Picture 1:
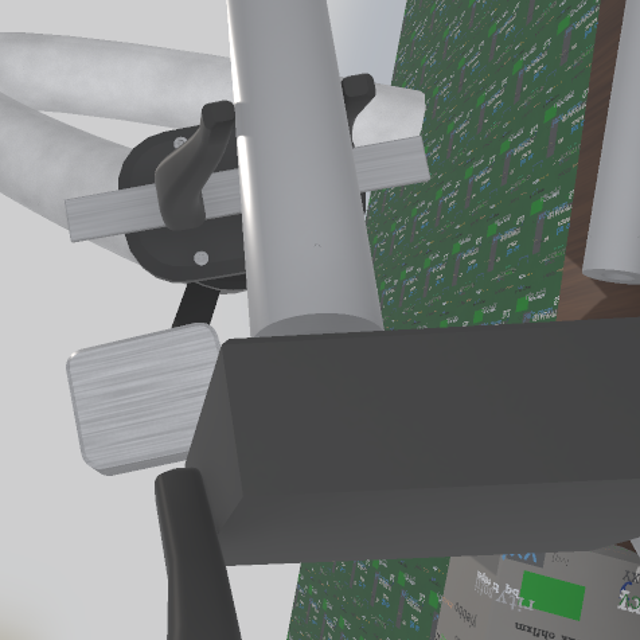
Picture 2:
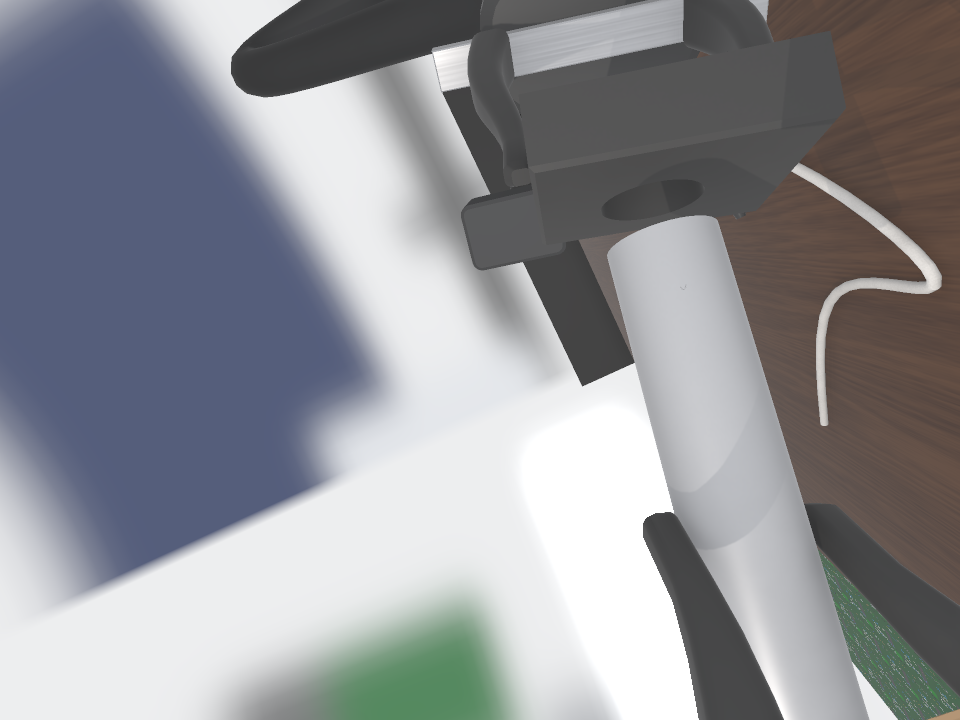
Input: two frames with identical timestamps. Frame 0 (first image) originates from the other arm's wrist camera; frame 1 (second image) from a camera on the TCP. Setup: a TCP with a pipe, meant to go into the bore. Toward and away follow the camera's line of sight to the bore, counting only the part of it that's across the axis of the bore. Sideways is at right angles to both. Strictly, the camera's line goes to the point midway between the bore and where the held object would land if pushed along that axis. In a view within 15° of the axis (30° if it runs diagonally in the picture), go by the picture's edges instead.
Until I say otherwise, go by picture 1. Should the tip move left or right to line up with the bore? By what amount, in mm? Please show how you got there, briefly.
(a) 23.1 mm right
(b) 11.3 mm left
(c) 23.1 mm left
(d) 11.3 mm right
Tip at [316, 343], bore at [414, 391]
Gap along the axis ≈ 16.4 mm
Pushed straight in, it lands at [337, 444]
Its miss has a component of 86.5 px left
Scale that way ≈ 7.67 px/mm
Offset = 86.5 / 7.67 = 11.3 mm
Answer: d
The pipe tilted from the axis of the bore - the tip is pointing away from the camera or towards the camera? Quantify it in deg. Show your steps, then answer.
Tip at [316, 343]
50 mm back along its center line: [288, 113]
If it were straight, that would be at [266, 103]
The difference has a component of 13.8 px away from the camera
At about 3.12 px/mm, that's 13.8 / 3.12 = 4.4 mm
Its back end leans asin(4.4 / 50) = 5° that way, so its tip points towards the camera
Answer: Towards, 5°
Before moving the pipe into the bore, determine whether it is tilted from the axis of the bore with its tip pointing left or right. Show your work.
Tip at [316, 343]
50 mm back along its center line: [288, 113]
If it were straight, that would be at [266, 103]
The difference has a component of 18.7 px right
At about 5.36 px/mm, that's 18.7 / 5.36 = 3.5 mm
Its back end leans asin(3.5 / 50) = 4° that way, so its tip points left
Answer: Left
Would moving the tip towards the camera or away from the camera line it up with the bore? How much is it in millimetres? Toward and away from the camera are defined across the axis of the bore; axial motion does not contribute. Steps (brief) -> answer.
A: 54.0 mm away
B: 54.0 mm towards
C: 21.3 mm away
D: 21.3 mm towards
Picture 1: tip at [316, 343], bore at [414, 391]
Picture 2: tip at [661, 241], bore at [651, 201]
Let g be the gap along the axis, d the offset away from picture 1's camera, and s the offset to the right in picture 1
s ≈ -11.3 mm
In picture 1 it looks 9.9 mm out along the axis: 0.96 g - 0.28 d - 0.02 s = 9.9
In picture 2 it looks 0.6 mm across the axis (right is positive): 0.49 d + 0.87 s = 0.6
Solving: g = 16.3 mm, d = 21.3 mm
Answer: D
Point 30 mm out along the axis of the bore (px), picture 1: [361, 191]
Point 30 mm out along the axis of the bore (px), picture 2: [671, 327]
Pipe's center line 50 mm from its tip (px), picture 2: [735, 506]
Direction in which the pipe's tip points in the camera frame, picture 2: [-0.20, -0.96, 0.19]
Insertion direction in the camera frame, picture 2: [-0.12, -0.99, 0.12]
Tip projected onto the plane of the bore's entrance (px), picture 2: [648, 159]
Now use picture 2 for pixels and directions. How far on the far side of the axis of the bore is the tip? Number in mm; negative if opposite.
-24.1
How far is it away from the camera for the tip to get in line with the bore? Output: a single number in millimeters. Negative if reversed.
24.1
